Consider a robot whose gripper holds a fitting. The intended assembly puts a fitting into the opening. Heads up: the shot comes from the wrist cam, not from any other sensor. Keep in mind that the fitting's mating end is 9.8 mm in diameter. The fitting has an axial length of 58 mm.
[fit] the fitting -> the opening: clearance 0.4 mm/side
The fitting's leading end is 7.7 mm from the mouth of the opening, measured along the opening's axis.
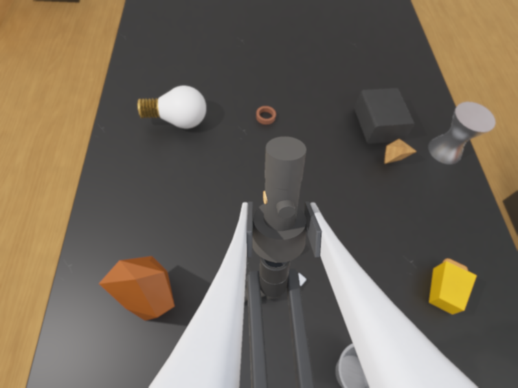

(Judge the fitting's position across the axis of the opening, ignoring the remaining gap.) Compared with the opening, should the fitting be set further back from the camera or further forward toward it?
Further back
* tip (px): [276, 254]
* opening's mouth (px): [275, 257]
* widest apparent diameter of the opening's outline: 23 px
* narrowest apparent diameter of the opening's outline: 19 px
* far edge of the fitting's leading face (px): [277, 247]
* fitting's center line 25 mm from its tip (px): [280, 216]
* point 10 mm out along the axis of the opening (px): [276, 243]
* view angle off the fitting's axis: 37°
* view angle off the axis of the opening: 36°
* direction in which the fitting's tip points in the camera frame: [-0.01, 0.73, 0.68]
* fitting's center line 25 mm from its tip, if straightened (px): [280, 216]
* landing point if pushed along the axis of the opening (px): [275, 264]
